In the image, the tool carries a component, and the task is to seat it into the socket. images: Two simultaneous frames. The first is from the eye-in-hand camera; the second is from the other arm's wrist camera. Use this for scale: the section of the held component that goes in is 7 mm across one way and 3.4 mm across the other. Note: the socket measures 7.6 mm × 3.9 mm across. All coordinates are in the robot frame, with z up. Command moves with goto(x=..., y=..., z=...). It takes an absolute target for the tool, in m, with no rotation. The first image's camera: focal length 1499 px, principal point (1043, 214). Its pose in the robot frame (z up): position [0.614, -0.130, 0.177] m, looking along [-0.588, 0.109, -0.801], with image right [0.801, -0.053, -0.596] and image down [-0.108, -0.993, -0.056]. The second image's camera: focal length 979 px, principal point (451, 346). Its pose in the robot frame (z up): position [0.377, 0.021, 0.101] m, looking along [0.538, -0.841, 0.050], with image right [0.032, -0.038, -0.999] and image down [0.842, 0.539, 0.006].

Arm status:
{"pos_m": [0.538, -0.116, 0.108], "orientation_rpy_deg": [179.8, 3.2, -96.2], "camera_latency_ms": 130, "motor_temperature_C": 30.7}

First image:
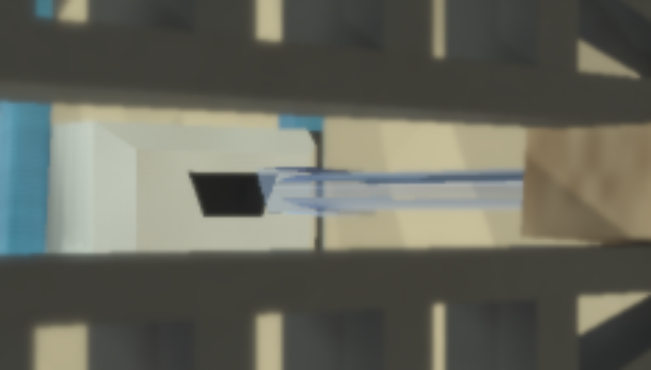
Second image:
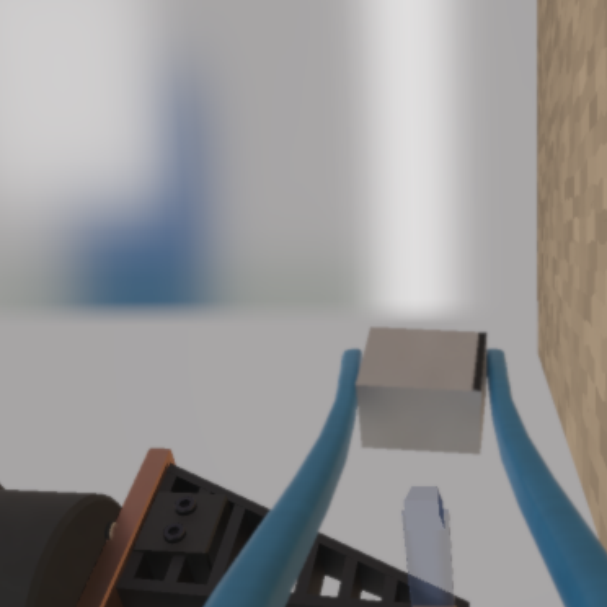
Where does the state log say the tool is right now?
[0.538, -0.116, 0.108]
